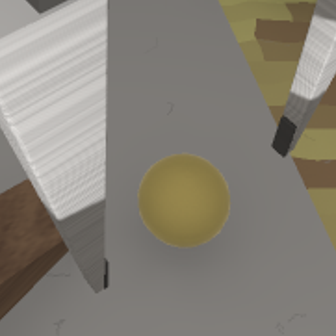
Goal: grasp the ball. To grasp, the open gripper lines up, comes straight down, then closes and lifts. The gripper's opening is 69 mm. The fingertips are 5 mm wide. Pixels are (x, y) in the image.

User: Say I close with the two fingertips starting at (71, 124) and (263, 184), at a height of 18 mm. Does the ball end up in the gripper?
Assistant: No.
